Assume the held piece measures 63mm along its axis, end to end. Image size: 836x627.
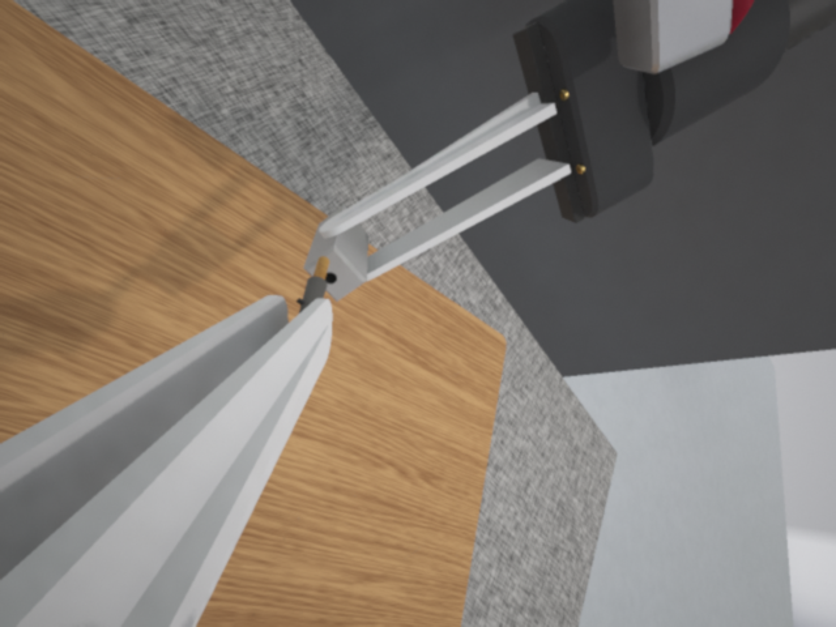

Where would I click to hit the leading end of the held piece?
(324, 260)

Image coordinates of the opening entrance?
(330, 278)

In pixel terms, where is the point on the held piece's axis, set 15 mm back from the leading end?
(316, 285)

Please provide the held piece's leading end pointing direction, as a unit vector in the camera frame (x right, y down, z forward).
[0.03, -0.75, 0.66]

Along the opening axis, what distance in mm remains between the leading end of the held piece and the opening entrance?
4.3 mm

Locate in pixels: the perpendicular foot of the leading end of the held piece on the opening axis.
(329, 282)

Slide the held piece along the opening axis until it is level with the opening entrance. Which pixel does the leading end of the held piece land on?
(325, 256)

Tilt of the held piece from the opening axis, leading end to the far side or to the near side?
near side

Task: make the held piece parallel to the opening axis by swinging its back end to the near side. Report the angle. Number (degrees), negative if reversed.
17.2

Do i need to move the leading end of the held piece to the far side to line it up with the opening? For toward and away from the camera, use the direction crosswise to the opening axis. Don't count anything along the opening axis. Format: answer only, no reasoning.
yes

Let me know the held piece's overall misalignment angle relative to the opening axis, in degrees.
17.3 degrees
